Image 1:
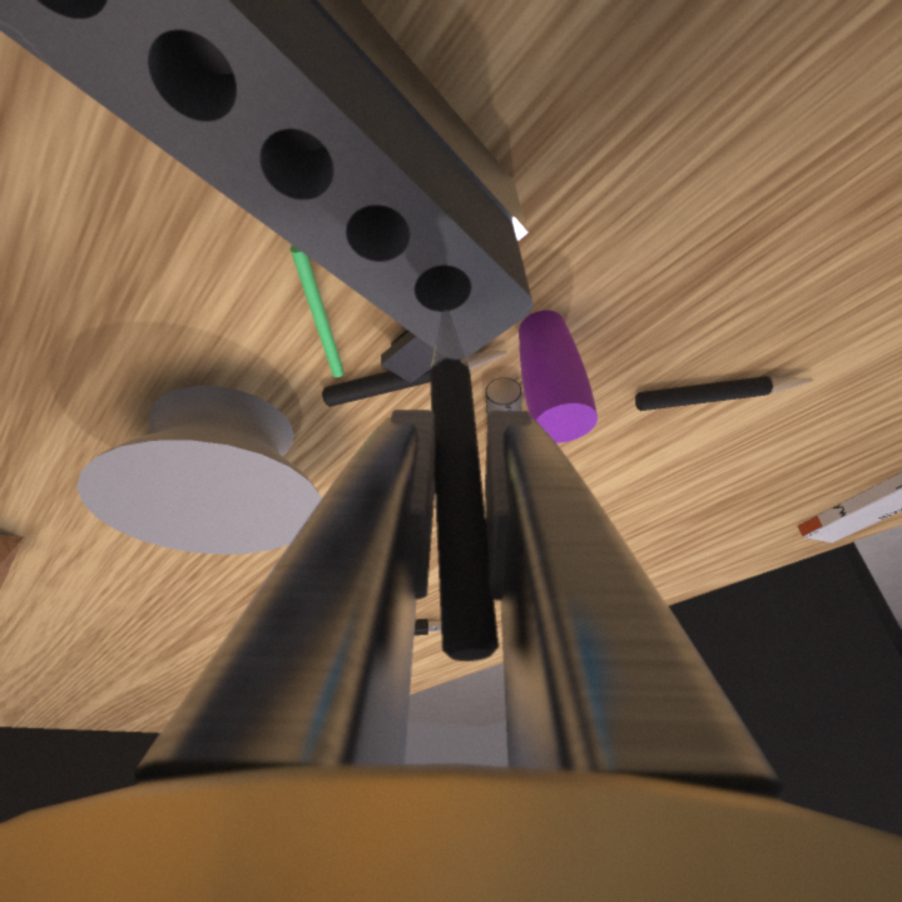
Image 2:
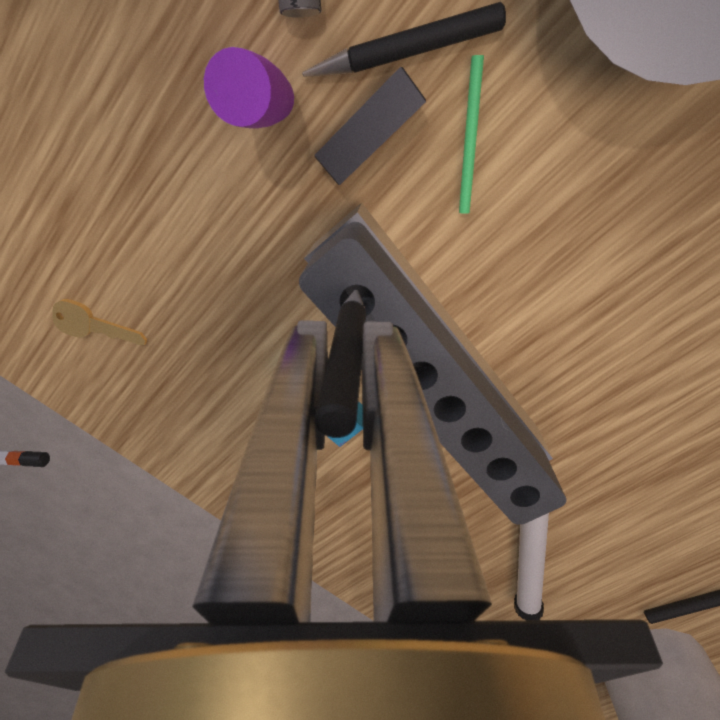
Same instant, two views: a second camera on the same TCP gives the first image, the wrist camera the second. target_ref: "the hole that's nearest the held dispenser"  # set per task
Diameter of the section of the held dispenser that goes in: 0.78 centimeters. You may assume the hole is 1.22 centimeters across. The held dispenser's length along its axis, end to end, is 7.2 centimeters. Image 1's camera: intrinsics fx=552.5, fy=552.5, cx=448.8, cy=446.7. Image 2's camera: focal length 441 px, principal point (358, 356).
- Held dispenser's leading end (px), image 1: (445, 312)
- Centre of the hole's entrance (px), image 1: (442, 289)
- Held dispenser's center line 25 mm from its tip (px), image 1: (452, 399)
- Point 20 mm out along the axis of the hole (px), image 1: (450, 357)
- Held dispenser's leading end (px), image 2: (356, 292)
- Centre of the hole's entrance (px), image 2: (357, 301)
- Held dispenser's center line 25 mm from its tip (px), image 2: (351, 322)
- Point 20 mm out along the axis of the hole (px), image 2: (352, 325)
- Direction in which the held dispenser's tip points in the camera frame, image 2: [0.05, -0.48, 0.88]
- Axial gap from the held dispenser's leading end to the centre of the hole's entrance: 2.2 mm
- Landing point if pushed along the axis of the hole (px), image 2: (356, 289)
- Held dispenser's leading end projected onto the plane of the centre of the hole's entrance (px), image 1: (444, 305)
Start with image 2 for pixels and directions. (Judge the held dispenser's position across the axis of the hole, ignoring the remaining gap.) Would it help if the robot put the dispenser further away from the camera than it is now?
Yes
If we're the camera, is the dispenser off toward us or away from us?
toward us
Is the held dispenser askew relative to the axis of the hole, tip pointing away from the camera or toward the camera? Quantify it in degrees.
1 degree toward
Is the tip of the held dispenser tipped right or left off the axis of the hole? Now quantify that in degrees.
1 degree left
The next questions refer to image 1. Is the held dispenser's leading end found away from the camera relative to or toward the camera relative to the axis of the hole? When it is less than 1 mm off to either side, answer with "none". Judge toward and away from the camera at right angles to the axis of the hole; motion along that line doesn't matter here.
Away
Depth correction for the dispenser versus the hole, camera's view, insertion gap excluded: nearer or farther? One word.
nearer
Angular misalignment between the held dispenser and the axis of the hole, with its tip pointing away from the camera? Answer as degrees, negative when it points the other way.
1
